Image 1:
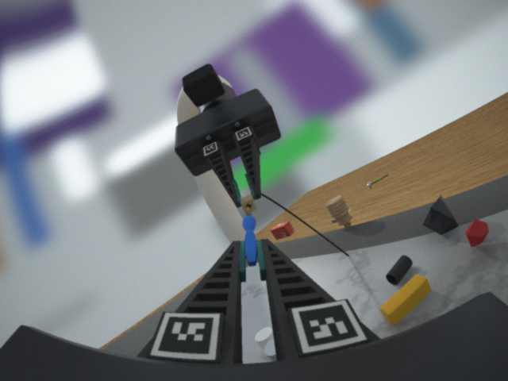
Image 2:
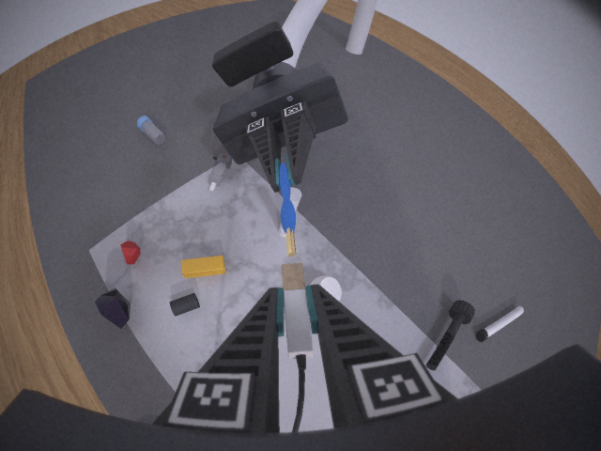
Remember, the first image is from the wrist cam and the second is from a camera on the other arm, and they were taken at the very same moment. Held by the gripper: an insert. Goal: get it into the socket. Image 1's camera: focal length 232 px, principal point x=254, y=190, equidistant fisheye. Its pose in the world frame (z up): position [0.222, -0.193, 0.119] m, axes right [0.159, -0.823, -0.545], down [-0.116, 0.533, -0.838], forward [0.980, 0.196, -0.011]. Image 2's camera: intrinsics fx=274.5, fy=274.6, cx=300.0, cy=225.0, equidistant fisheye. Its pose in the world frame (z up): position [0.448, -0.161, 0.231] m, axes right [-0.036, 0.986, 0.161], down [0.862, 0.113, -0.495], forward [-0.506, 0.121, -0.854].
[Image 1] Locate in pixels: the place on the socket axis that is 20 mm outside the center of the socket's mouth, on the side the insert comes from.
x=249, y=215

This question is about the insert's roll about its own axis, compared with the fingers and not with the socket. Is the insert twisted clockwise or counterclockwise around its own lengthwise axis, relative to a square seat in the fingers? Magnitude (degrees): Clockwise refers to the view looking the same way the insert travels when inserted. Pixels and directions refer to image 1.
Unclear from this view: somewhere between 26° clockwise and 19° counterclockwise. I'd look again from closer, or from another side.

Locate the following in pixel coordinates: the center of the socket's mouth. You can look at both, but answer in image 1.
x=248, y=206

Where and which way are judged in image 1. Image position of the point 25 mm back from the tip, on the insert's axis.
x=249, y=221

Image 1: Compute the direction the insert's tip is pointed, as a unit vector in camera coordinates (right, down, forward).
[-0.05, -0.24, 0.97]

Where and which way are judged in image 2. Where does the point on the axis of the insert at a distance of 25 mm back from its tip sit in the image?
x=288, y=218

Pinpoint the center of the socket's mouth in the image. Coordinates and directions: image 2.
x=292, y=268

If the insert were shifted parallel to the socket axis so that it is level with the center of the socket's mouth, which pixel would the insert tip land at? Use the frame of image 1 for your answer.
x=247, y=206

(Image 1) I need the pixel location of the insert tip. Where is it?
x=248, y=209

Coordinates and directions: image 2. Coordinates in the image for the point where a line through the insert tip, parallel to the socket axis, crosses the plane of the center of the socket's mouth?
x=293, y=268

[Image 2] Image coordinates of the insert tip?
x=291, y=254

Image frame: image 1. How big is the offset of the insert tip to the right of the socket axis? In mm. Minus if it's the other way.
-1

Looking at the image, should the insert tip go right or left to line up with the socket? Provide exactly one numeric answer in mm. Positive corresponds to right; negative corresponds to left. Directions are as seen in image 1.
1

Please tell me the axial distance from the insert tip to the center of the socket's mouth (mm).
8

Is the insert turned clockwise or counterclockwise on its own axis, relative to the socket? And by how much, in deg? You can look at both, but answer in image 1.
Can't tell exactly from this view: somewhere between 51° clockwise and 6° clockwise. A closer look or another angle would help.

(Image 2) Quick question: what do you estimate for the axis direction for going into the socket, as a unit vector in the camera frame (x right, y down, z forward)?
[0.10, 0.74, -0.67]

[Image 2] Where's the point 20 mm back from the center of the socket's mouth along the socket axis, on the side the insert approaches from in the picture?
x=289, y=236
